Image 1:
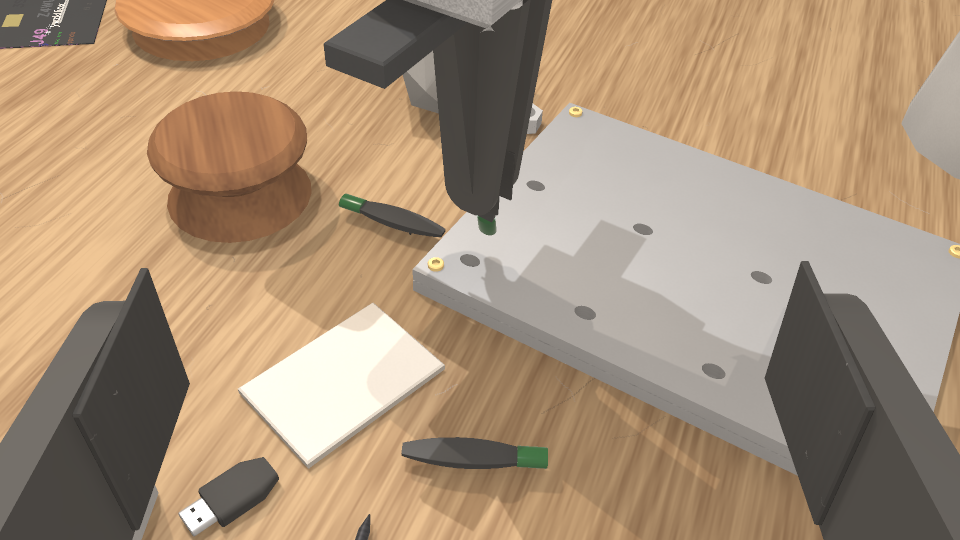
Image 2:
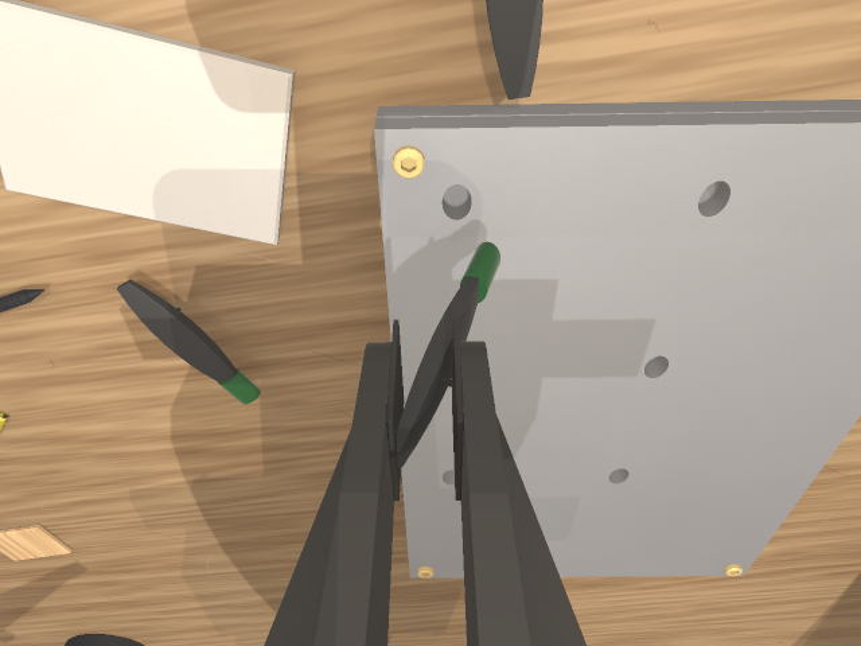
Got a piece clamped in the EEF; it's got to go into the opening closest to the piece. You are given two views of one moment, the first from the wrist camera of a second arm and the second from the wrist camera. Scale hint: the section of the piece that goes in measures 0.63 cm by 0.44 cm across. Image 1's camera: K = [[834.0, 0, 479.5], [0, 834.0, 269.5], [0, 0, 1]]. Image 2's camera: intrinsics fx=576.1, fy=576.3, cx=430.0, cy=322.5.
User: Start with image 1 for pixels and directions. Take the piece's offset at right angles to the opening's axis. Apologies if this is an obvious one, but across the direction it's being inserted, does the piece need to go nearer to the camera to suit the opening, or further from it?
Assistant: nearer
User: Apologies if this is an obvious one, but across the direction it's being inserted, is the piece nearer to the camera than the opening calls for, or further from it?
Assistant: further
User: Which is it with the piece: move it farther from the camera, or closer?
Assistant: Move it closer to the camera, 2.6 mm.
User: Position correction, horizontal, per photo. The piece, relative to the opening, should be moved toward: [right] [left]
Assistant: Left
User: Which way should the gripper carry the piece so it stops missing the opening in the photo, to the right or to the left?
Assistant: It should carry it to the left.
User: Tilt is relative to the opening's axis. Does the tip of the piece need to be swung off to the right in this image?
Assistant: No.
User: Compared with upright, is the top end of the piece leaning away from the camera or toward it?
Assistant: toward
